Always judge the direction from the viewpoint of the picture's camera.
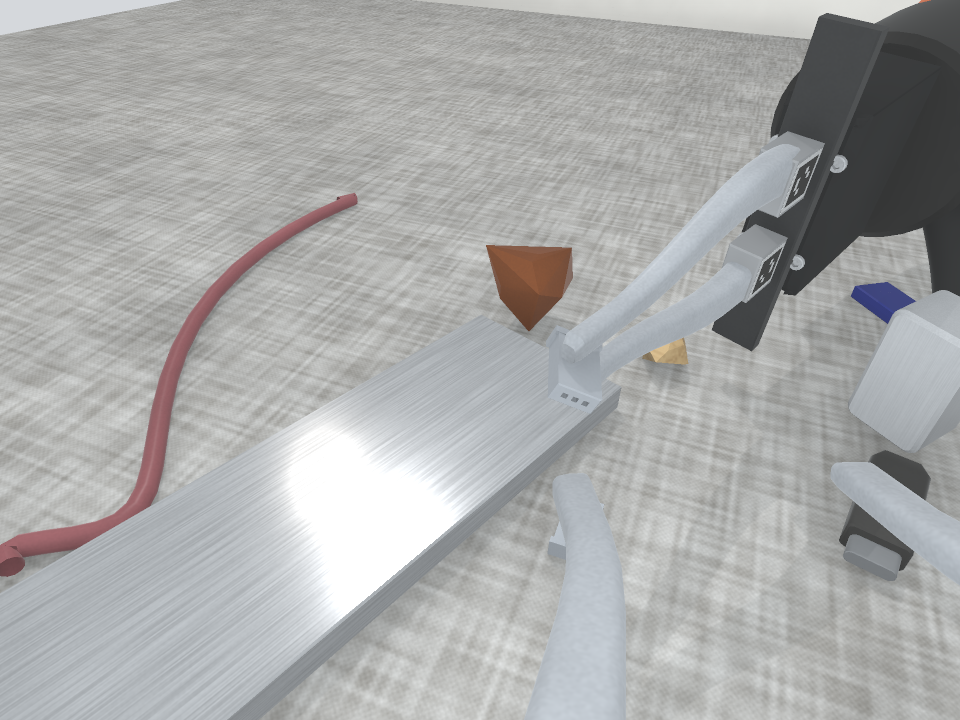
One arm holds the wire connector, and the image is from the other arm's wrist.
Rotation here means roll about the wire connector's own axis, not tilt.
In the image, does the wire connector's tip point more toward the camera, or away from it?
Toward
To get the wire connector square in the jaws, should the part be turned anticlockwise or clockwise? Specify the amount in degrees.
Anticlockwise, 22 degrees
